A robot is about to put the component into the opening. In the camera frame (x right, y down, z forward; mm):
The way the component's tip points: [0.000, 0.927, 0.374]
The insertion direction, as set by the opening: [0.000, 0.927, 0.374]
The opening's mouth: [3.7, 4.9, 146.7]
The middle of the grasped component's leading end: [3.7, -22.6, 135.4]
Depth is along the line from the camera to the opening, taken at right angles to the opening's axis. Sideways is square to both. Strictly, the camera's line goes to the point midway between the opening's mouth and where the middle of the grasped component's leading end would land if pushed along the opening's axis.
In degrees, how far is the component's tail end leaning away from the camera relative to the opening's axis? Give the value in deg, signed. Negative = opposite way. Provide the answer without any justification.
0.0
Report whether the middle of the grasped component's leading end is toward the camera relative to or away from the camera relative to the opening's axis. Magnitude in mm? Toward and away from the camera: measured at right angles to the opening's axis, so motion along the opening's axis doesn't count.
0 mm
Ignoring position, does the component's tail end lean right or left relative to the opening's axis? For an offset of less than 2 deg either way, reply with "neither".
neither
